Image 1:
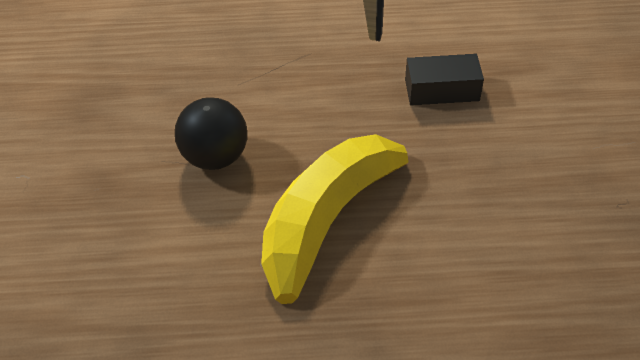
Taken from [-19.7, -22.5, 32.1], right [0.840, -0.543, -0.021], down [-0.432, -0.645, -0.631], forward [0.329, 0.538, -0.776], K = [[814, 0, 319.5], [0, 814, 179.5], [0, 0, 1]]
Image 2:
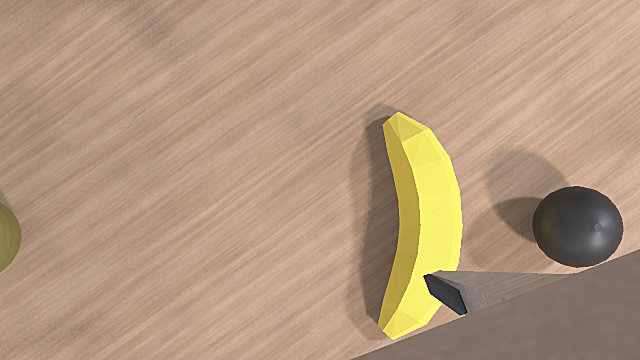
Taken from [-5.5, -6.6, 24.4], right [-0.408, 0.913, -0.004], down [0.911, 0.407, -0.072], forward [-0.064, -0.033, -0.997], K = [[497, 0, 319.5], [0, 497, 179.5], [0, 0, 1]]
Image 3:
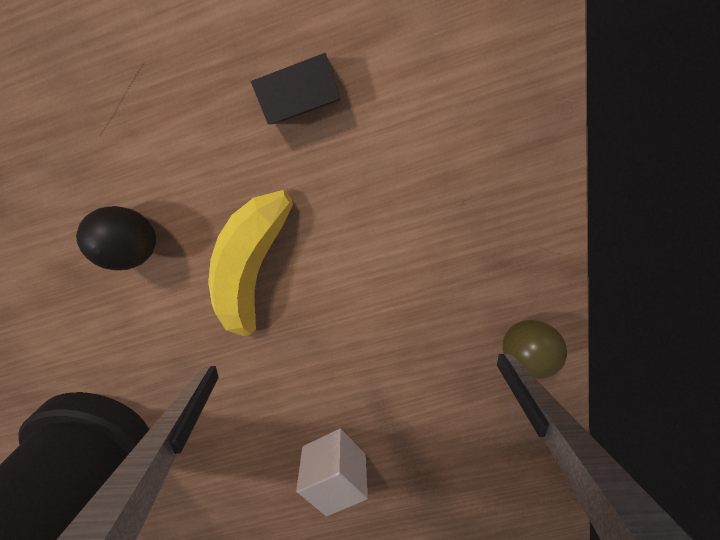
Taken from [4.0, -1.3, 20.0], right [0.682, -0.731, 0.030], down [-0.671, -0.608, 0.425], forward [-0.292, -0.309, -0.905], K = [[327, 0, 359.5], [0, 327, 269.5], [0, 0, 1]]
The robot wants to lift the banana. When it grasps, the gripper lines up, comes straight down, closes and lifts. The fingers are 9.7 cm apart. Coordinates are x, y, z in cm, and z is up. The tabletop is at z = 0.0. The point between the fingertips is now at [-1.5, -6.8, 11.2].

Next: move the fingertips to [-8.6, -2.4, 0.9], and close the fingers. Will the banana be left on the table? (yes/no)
no
